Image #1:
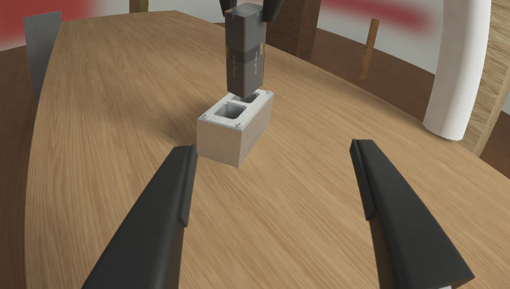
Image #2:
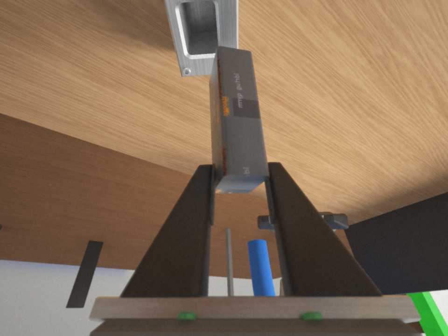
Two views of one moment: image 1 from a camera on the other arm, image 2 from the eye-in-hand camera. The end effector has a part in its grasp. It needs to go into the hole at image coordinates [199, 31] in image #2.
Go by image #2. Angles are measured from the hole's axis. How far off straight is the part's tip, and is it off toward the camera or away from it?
15.0°, toward the camera
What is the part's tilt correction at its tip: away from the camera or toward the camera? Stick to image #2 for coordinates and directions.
The tip needs 15.0° away from the camera.
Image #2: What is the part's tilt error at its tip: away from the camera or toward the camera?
The tip is off by 15.0° toward the camera.
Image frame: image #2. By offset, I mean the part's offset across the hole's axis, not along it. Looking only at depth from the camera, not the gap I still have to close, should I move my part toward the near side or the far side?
Toward the near side.
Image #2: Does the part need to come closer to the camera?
Yes.
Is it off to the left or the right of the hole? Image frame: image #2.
right
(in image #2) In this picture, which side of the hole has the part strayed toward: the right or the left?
It has strayed toward the right.
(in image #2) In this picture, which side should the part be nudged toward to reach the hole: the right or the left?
It should be nudged toward the left.
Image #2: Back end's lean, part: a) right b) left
a
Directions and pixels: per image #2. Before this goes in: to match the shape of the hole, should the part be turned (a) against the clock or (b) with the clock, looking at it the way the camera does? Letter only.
a
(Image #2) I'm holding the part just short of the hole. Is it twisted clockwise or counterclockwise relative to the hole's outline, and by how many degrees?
Clockwise, 15.8 degrees.
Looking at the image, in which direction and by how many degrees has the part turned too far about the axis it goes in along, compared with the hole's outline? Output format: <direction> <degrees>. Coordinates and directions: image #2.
clockwise 15.8
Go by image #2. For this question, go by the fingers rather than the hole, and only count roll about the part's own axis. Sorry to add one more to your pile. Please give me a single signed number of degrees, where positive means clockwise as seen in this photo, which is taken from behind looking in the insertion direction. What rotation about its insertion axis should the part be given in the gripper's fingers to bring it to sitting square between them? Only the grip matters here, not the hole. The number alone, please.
-16.5
